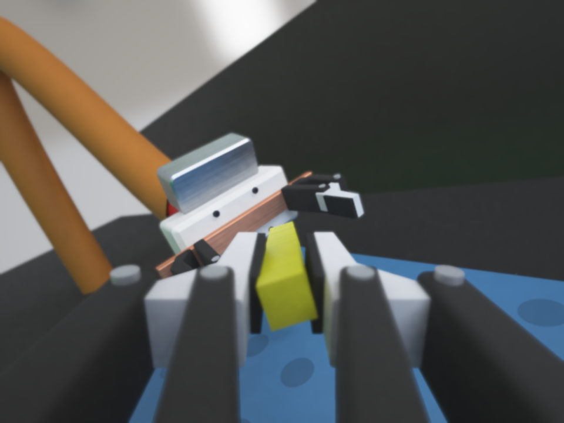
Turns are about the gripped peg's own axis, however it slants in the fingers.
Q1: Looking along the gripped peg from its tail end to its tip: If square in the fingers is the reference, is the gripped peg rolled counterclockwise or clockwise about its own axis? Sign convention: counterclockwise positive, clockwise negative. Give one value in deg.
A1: +18
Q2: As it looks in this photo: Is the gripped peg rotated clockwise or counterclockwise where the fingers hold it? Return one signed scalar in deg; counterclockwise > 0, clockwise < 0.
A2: +18
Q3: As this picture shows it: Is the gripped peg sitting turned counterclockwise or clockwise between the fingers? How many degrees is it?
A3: 18° counterclockwise
